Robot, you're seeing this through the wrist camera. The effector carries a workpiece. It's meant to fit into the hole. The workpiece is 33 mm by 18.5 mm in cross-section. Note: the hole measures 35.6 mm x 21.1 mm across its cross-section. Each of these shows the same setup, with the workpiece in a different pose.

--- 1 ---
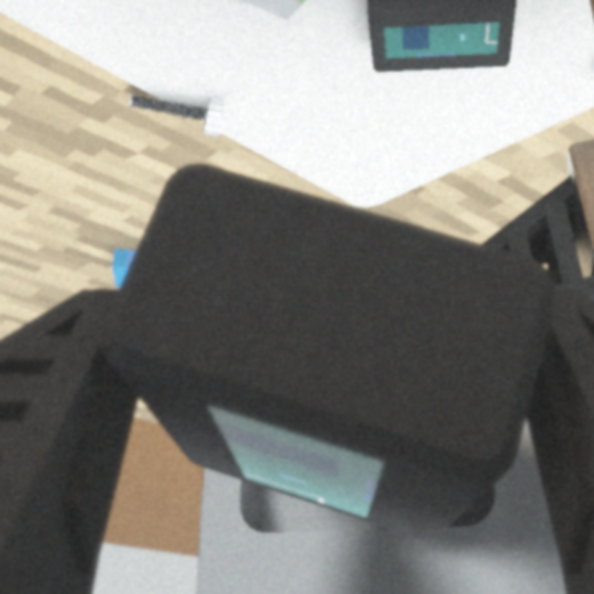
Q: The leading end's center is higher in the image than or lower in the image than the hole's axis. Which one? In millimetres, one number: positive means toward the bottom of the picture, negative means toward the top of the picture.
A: 0.0
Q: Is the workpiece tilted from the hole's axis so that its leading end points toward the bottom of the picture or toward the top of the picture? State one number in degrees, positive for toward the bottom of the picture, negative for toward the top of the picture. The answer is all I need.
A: 0.3
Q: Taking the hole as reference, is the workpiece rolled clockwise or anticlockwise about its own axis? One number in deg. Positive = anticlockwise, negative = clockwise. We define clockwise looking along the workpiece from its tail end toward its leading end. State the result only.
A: -17.7
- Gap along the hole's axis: 14.3 mm

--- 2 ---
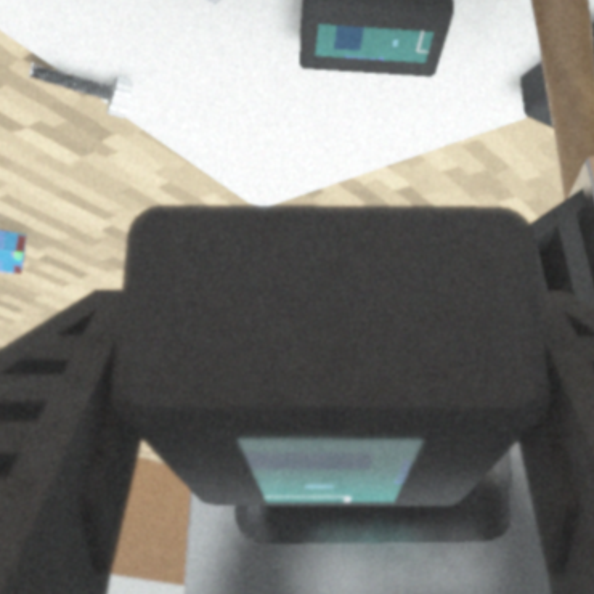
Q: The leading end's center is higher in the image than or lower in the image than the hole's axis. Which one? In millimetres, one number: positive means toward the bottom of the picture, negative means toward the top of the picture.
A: -2.2
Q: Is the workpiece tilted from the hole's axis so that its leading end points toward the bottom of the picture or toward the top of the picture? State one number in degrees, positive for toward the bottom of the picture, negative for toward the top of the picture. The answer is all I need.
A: 0.0
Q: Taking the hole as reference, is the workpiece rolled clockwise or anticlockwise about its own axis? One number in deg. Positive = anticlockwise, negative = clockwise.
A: 0.0
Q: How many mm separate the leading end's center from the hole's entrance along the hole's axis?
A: Hard to tell when looking along the axis: probably 0 to 12 mm. A side view would help.

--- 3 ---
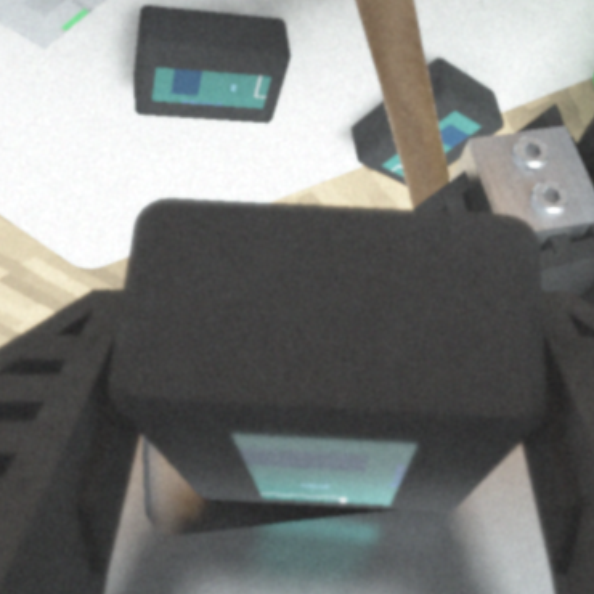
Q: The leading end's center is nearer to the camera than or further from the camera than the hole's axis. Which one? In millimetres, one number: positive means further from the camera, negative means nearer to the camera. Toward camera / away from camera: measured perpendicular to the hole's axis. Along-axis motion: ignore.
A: 0.9
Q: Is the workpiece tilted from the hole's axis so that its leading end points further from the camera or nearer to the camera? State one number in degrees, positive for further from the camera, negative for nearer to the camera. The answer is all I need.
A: 5.9
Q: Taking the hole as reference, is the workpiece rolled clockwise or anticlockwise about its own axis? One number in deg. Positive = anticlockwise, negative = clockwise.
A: -10.2
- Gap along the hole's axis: 1.7 mm

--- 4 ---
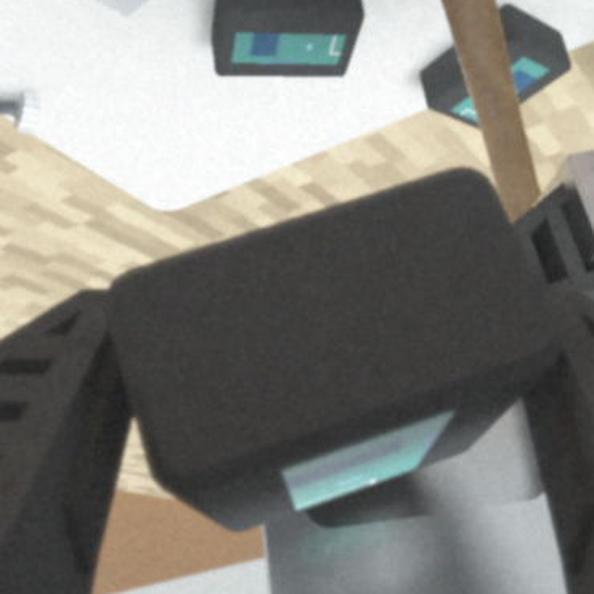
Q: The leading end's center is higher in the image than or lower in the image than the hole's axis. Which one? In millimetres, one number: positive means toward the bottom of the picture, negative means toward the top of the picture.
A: 1.2
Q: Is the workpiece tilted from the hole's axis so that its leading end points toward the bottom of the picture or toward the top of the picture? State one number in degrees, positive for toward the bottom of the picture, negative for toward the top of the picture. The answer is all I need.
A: -1.4
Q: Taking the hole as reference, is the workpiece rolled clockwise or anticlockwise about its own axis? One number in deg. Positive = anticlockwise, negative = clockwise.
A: 11.4
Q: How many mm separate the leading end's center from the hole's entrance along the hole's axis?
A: Hard to tell when looking along the axis: probably 10 to 24 mm. A side view would help.

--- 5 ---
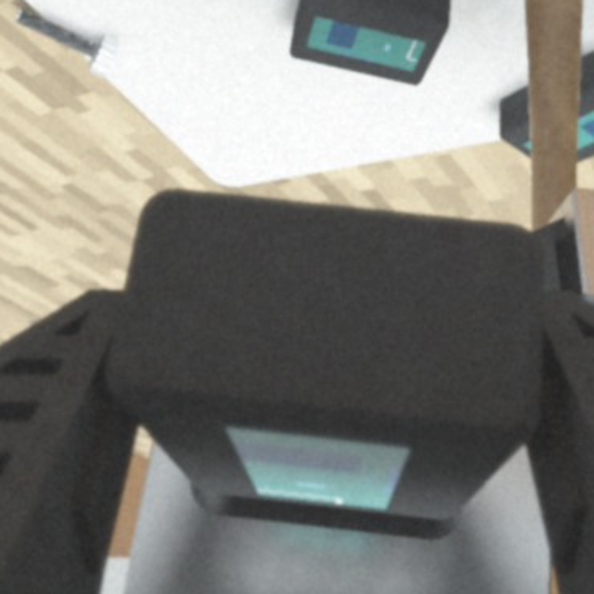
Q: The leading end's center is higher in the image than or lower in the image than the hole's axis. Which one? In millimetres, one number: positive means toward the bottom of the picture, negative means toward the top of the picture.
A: 0.0
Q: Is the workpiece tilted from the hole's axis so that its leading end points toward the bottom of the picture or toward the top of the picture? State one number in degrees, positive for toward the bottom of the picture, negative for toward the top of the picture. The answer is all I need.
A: 0.1
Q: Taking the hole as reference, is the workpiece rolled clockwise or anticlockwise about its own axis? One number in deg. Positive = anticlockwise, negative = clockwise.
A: 0.0
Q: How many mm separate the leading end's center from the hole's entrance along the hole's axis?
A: Hard to tell when looking along the axis: probably 1 to 14 mm. A side view would help.
